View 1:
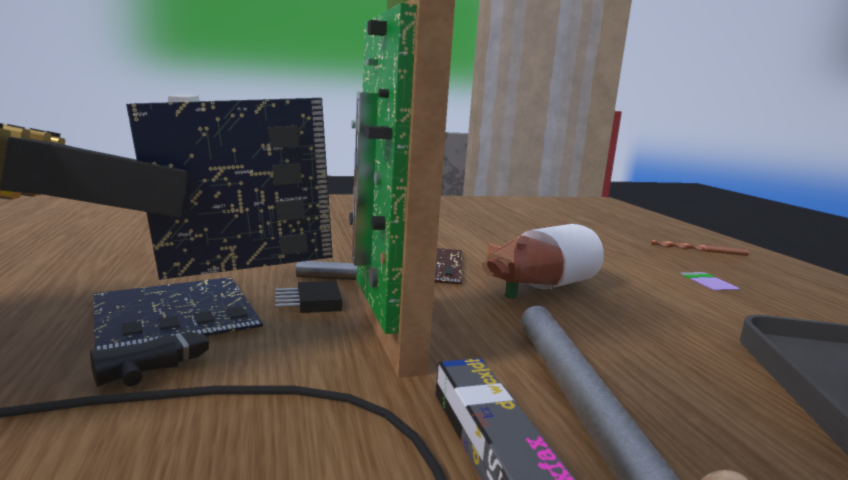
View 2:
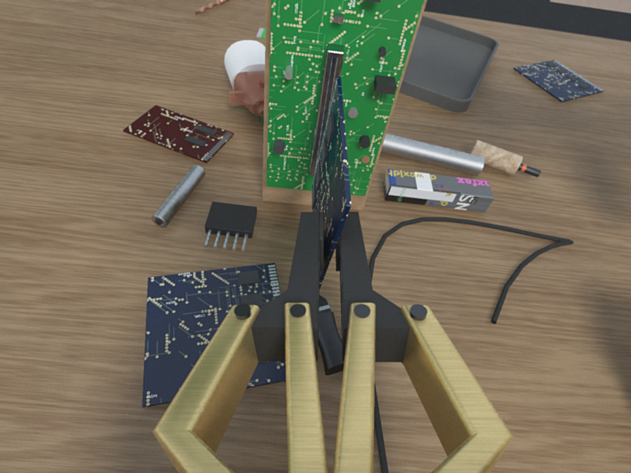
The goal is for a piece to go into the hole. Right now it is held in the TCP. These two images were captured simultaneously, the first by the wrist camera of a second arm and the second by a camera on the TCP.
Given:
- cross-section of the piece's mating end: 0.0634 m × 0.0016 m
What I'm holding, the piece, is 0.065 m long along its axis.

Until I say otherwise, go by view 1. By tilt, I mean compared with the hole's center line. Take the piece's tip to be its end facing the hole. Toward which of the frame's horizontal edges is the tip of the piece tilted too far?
Toward the top edge

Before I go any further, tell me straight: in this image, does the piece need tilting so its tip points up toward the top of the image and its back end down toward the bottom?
No

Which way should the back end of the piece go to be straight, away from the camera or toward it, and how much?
Away from the camera, 2 degrees.

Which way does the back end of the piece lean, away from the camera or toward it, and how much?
Toward the camera, 2 degrees.

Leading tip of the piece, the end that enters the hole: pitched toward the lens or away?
Away
